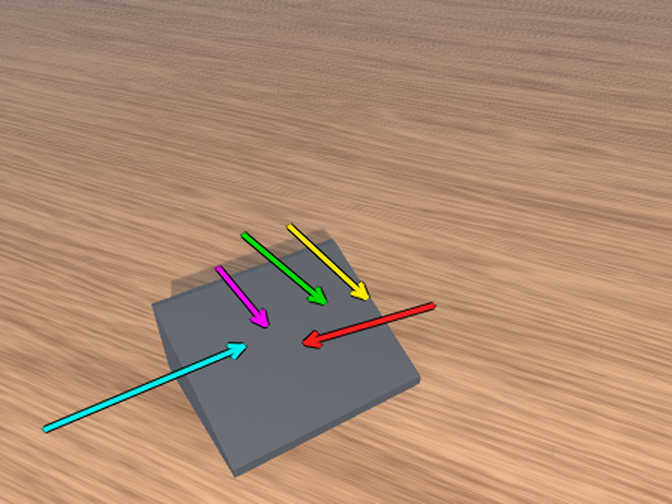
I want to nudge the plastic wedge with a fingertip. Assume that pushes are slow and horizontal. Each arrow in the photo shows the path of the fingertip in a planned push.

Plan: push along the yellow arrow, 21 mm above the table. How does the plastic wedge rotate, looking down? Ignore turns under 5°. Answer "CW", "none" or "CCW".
CW
